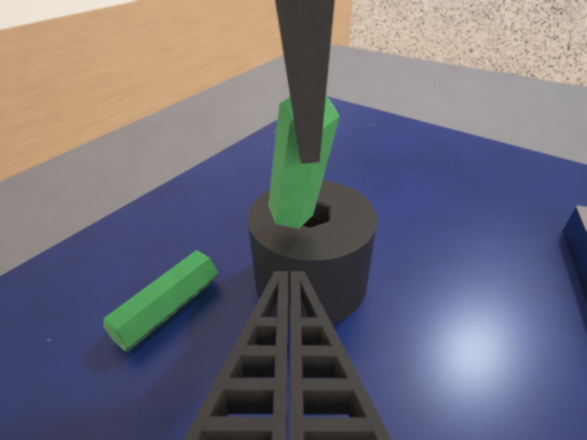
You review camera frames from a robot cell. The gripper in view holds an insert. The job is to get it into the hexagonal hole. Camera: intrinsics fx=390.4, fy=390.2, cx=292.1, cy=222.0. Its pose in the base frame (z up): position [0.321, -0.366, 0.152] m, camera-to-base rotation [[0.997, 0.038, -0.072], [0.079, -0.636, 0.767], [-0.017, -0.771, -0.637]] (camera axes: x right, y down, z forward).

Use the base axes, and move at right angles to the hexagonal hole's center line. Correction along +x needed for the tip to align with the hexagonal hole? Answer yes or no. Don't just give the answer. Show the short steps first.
Move right ≈ 8.5 mm, along [1.00, 0.07, 0.00]
Move farther from the camera ≈ 10.5 mm, along [-0.07, 1.00, 0.00]
x: 8.5 × 1.0 + 10.5 × -0.07 = 7.8 mm
Final answer: yes
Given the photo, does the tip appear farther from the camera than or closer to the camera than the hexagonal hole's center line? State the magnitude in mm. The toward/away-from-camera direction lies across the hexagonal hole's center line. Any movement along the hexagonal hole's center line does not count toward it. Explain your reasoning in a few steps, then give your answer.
Tip at (290, 211), hexagonal hole at (310, 212)
Gap along the axis ≈ 8.6 mm
Pushed straight in, it lands at (290, 227)
Its miss has a component of 15.1 px closer to the camera
Scale that way ≈ 1.43 px/mm
Offset = 15.1 / 1.43 = 10.6 mm
Final answer: closer, 10.6 mm
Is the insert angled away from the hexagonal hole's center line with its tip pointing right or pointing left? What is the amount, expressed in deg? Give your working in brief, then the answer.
Tip at (290, 211)
20 mm back along its center line: (296, 180)
If it were straight, that would be at (289, 170)
The difference has a component of 7.1 px right
At about 2.63 px/mm, that's 7.1 / 2.63 = 2.7 mm
Its tail end leans asin(2.7 / 20) = 8° that way, so its tip points left
Final answer: left, 8 degrees
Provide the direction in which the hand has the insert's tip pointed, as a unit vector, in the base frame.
[-0.15, 0.24, -0.96]
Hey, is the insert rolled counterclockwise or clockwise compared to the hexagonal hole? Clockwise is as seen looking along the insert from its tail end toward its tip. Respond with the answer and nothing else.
counterclockwise
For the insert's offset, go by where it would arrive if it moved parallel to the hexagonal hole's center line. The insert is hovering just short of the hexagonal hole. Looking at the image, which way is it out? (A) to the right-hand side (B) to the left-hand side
B
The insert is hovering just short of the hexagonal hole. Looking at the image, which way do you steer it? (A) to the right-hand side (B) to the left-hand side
A
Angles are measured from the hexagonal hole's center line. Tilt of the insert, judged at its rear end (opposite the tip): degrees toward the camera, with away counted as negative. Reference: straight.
15°
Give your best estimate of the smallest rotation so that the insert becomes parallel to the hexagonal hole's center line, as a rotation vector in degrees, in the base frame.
[-14, -9, 0]
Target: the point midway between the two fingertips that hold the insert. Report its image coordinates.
(306, 144)
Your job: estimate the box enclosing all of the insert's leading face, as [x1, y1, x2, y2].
[271, 197, 308, 227]
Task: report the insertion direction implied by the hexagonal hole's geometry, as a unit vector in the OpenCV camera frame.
[0.02, 0.77, 0.64]
